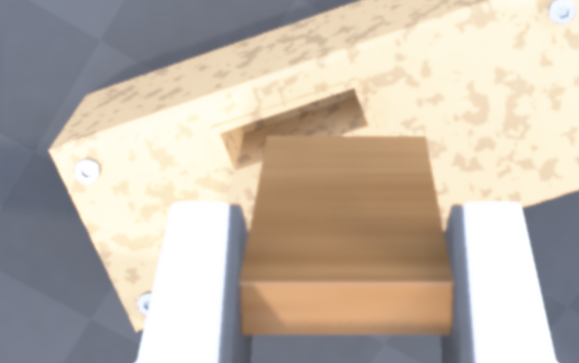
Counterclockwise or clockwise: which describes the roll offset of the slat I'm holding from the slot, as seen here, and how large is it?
Clockwise, 20°.

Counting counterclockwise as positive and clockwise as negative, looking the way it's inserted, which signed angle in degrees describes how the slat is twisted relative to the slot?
-20°

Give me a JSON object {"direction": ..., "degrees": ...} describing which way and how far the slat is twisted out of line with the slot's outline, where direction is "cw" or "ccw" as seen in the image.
{"direction": "cw", "degrees": 20}

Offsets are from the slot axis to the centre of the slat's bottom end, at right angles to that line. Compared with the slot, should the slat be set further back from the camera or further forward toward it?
Further back

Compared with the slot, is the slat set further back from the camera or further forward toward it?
Further forward

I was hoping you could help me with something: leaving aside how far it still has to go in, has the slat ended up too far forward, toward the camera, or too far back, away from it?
forward

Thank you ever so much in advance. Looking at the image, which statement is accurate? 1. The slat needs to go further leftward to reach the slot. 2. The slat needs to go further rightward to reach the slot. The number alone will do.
1

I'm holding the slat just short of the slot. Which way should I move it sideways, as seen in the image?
Left.

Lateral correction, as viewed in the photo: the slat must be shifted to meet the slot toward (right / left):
Left
